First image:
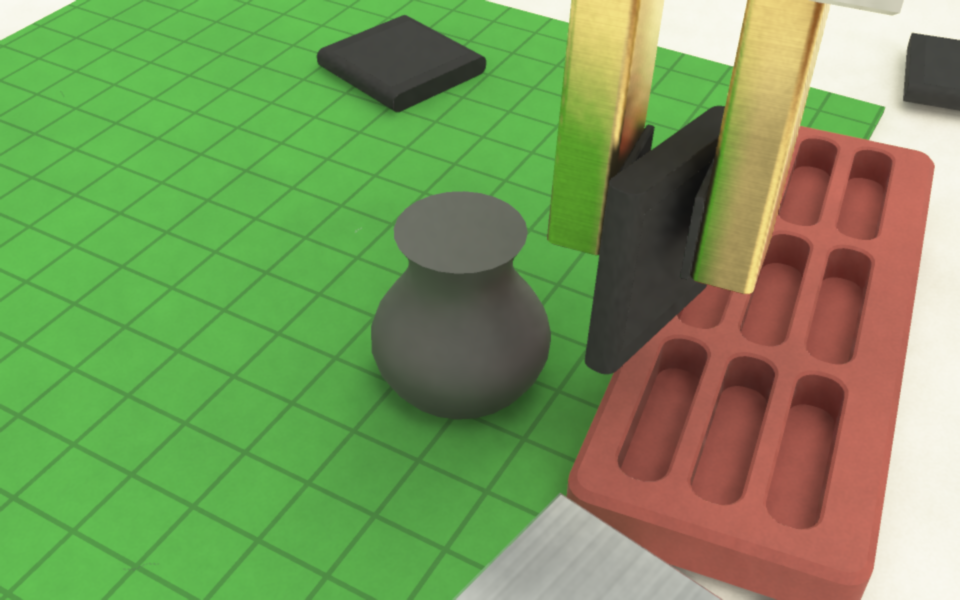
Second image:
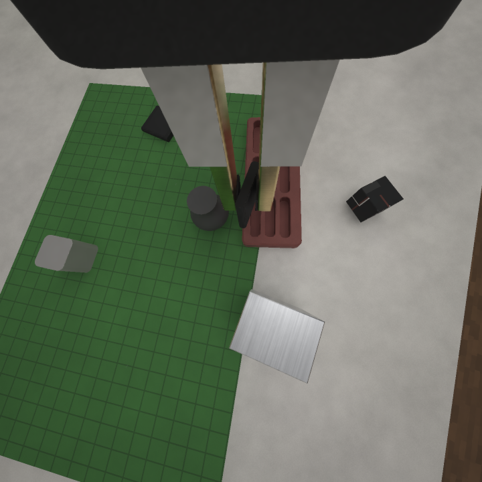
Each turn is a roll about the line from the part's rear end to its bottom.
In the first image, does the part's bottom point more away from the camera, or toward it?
away

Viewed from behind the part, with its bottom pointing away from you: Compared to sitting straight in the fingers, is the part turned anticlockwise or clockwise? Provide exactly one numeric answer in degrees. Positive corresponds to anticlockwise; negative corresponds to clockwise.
-16

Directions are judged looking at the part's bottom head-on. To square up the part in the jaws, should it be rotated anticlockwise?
no

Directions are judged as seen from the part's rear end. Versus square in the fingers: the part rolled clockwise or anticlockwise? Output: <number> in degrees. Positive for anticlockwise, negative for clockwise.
-16

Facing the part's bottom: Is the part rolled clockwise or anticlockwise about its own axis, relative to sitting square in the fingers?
anticlockwise
